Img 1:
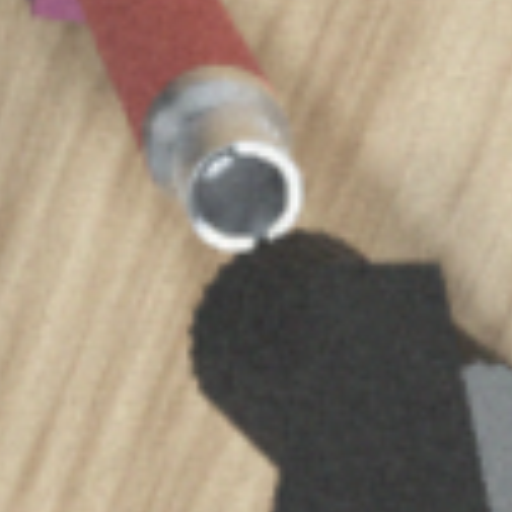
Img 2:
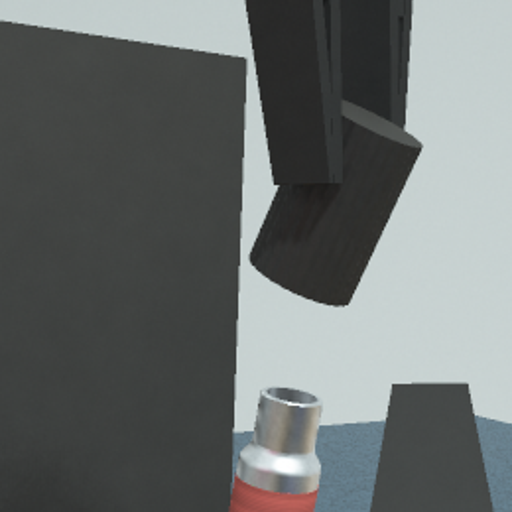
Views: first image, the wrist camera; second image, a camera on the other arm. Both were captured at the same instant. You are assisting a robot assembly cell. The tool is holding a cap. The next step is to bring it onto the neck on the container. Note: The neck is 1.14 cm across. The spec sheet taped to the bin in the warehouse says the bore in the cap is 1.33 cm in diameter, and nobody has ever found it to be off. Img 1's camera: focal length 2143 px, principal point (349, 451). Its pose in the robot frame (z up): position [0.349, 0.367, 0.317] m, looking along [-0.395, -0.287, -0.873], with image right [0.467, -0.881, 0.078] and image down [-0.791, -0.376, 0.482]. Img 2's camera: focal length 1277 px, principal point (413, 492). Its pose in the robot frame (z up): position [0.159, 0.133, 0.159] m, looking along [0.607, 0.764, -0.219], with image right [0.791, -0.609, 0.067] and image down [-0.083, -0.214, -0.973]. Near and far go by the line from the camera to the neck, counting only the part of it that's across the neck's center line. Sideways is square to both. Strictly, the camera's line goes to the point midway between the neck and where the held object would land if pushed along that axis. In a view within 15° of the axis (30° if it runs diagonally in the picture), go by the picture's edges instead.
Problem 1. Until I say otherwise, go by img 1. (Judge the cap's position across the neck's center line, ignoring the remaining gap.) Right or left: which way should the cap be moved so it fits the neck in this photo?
right

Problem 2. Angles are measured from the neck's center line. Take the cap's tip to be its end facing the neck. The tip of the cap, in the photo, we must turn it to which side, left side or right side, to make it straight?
right

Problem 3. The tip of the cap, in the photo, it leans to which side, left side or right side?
left

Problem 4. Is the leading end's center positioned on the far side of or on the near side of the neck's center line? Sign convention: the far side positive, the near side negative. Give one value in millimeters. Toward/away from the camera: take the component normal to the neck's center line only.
2.8

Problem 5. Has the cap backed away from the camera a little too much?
Yes
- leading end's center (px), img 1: (283, 327)
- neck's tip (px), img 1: (244, 197)
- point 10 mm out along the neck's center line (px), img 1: (265, 240)
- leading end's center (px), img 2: (299, 279)
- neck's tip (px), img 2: (292, 395)
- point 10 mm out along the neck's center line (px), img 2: (301, 341)
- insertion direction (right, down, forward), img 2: [-0.20, 0.93, 0.30]
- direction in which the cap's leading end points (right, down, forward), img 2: [-0.43, 0.82, 0.37]
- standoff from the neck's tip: 21.3 mm
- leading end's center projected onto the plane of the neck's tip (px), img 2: (279, 396)
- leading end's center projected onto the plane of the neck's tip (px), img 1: (237, 230)

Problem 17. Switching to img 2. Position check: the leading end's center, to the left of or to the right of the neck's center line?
left

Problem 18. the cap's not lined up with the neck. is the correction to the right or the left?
to the right

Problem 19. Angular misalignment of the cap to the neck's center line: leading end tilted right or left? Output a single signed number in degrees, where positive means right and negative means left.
-14

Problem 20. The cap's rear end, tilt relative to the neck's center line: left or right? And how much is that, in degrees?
14 degrees right
